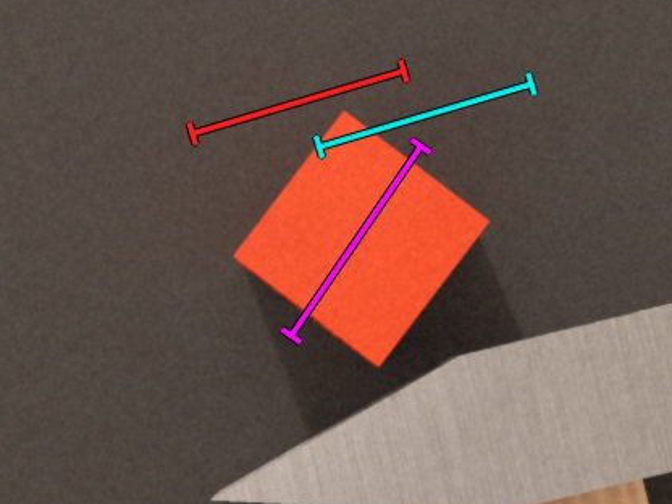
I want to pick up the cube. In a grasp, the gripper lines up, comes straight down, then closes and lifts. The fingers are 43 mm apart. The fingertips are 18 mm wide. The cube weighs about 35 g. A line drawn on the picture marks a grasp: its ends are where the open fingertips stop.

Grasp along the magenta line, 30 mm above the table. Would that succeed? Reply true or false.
true
